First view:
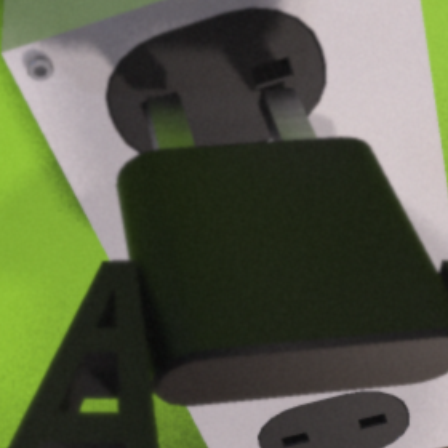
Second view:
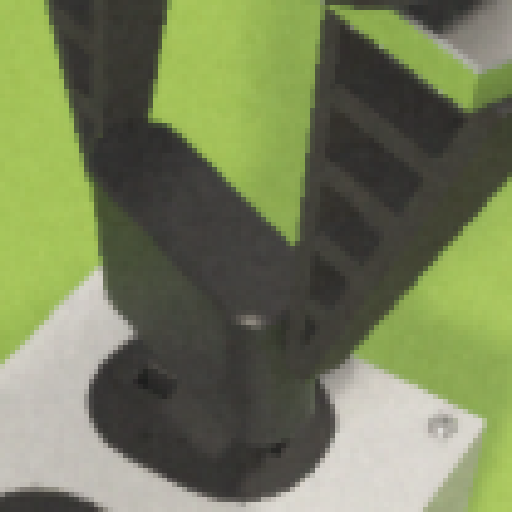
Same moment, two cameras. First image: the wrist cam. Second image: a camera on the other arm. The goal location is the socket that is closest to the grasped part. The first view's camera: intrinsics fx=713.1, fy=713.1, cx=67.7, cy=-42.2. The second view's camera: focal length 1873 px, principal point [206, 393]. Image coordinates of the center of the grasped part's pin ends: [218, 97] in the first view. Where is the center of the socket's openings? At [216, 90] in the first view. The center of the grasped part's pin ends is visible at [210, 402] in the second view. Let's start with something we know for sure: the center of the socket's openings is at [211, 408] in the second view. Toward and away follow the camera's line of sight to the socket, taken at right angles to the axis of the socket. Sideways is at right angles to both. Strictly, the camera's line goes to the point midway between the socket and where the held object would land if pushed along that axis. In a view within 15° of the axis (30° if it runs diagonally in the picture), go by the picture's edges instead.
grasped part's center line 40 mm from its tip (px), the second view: [201, 254]
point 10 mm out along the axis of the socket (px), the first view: [228, 126]
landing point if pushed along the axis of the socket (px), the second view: [210, 409]
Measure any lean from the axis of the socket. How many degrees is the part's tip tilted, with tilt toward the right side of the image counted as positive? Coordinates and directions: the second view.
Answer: 4°
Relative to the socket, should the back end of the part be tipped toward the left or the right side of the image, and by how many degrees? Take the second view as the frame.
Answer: Toward the right side, 4 degrees
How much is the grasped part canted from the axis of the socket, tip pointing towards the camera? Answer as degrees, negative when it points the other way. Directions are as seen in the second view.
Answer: -7
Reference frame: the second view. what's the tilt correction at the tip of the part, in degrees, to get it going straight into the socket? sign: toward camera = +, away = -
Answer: +7°
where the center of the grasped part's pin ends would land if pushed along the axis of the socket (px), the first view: [216, 91]
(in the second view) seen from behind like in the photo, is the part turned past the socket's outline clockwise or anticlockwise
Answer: clockwise
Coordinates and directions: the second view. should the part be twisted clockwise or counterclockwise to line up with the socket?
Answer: counterclockwise
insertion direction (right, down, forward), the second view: [-0.04, 0.65, 0.76]
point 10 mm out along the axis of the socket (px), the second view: [213, 369]
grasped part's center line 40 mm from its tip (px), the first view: [290, 304]
